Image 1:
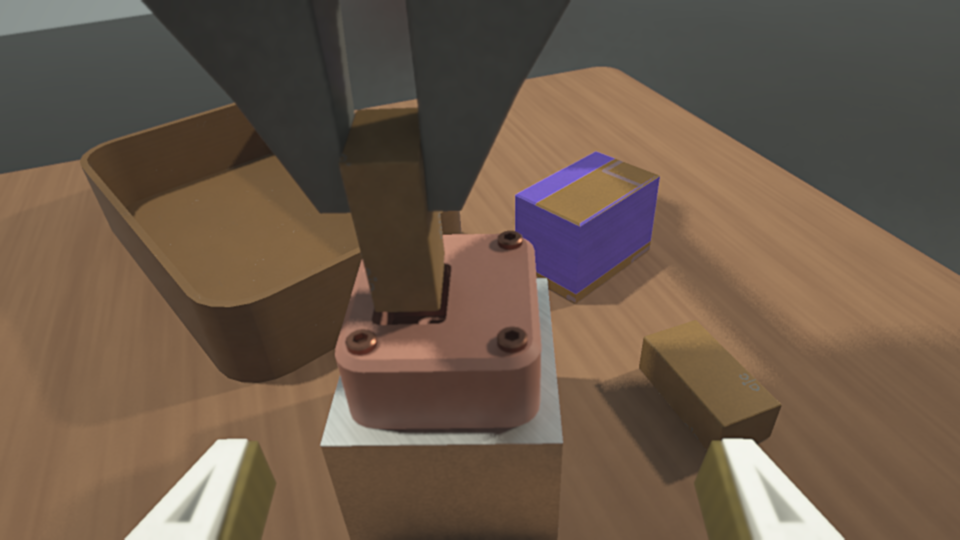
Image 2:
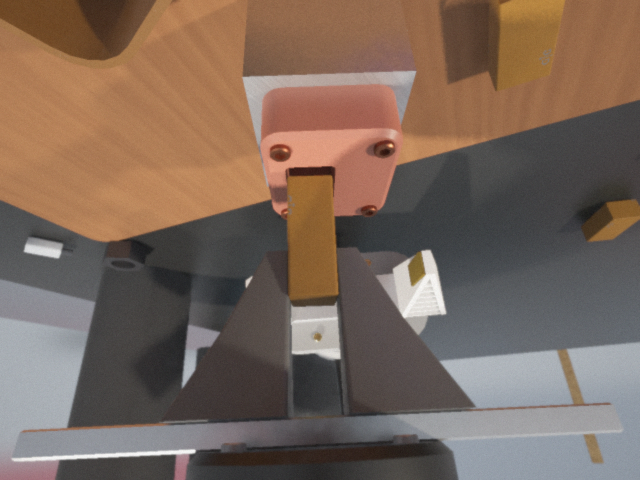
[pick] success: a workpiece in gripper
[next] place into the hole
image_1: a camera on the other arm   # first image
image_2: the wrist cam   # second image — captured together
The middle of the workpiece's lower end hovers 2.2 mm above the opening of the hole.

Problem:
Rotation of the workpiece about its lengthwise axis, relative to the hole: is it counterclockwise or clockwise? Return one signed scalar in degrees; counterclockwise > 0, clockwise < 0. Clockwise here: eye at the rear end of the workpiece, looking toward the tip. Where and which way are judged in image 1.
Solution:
0
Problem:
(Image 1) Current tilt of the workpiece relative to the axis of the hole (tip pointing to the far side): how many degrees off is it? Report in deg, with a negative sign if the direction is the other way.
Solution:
6
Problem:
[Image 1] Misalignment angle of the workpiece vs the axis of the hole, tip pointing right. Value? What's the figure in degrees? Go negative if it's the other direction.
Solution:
2
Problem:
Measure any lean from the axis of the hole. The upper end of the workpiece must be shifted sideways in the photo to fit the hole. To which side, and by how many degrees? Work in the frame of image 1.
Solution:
Right, 2°
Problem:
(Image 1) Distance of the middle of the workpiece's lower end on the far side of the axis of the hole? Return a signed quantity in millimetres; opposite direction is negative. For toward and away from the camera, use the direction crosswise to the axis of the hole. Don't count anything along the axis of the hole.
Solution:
1.1
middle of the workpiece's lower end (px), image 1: (411, 280)
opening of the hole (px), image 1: (413, 292)
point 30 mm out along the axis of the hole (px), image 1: (395, 162)
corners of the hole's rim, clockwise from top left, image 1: (384, 264), (452, 263), (445, 323), (369, 325)
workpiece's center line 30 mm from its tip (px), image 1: (389, 156)
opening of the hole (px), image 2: (310, 186)
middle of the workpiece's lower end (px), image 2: (310, 190)
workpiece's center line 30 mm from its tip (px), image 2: (313, 285)
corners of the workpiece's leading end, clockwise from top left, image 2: (287, 176), (332, 174), (330, 202), (291, 203)
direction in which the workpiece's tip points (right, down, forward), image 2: [-0.03, -0.94, 0.33]
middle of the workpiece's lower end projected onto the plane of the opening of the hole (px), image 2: (310, 184)
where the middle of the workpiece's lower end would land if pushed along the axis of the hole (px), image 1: (412, 289)
